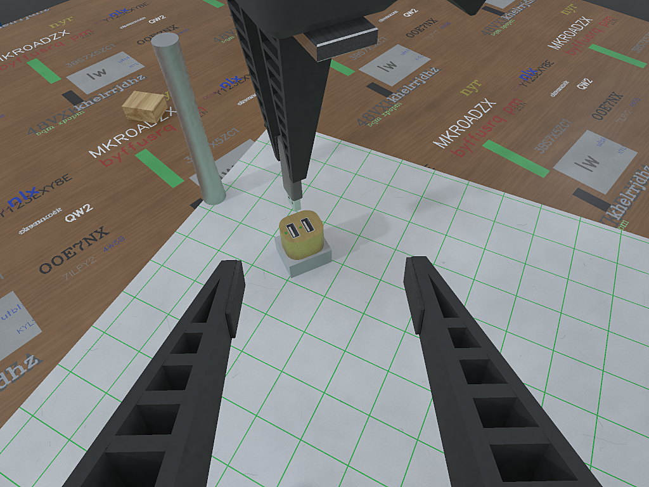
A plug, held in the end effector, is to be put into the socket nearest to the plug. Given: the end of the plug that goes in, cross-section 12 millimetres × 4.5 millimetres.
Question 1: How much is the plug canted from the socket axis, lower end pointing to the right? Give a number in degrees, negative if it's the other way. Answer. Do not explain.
0.0

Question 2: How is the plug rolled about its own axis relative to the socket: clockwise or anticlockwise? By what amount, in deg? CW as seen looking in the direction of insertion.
anticlockwise, 2.3 degrees

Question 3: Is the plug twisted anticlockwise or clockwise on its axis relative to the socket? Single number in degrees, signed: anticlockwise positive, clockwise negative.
2.3

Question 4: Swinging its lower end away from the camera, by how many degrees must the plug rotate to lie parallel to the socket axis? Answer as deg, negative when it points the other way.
0.0

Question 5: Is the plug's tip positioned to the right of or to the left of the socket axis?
right

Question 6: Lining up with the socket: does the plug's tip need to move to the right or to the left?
left
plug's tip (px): (294, 204)
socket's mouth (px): (292, 230)
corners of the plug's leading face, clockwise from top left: (287, 200), (293, 197), (301, 209), (295, 212)
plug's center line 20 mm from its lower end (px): (292, 183)
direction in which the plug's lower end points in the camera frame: [0.01, 0.59, 0.80]
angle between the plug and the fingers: 0.2 degrees
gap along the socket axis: 26.4 mm
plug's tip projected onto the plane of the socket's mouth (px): (296, 229)
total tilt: 0.0 degrees
